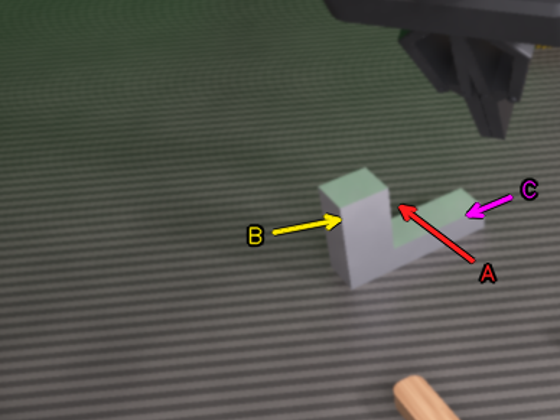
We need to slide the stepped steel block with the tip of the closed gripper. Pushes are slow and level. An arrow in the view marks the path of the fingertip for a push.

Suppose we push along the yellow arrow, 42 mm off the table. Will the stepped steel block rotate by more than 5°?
No
